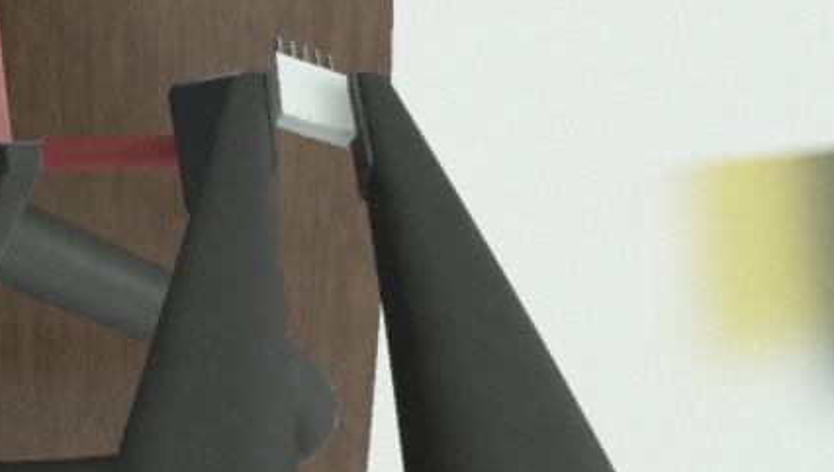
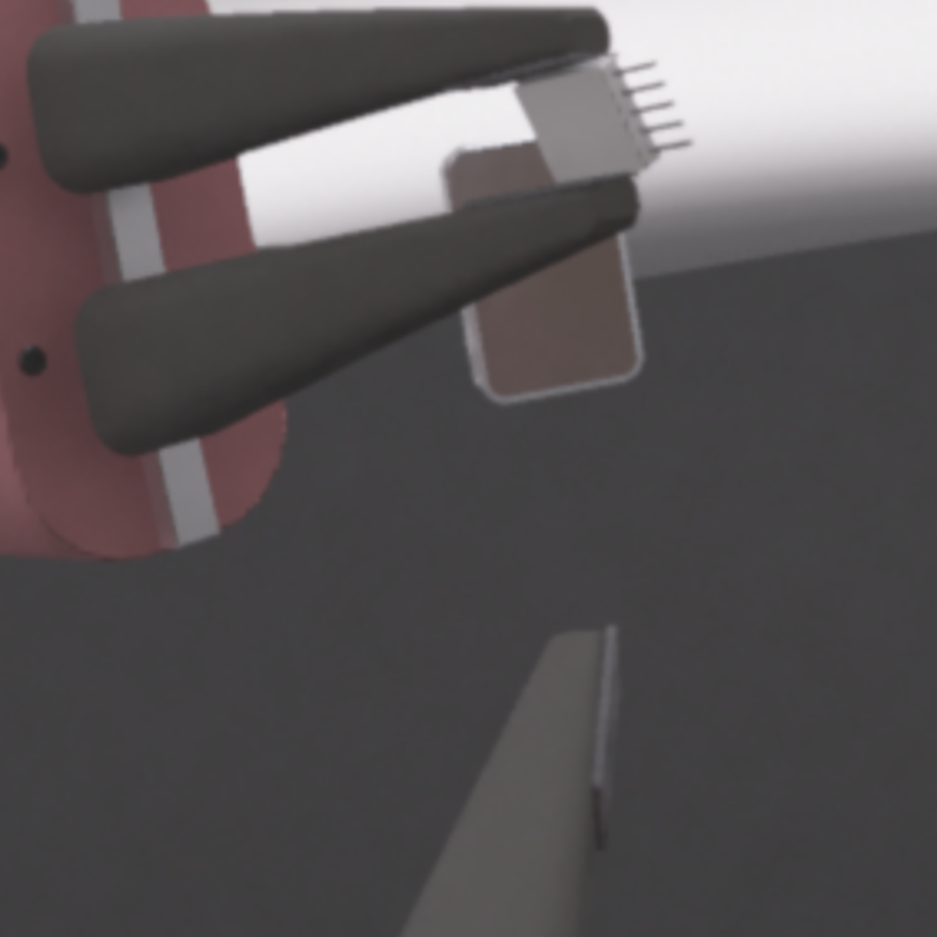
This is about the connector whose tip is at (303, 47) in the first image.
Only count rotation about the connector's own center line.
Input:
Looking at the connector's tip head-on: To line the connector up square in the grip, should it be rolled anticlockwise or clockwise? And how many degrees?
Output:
Clockwise, 22.5°
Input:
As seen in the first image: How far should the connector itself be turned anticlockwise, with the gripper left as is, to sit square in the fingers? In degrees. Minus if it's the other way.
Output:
+22.5
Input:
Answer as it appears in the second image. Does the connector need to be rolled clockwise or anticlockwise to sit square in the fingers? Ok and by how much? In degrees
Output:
Clockwise, 22.5°
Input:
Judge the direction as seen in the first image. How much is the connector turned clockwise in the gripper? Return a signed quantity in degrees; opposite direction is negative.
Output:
+22.5
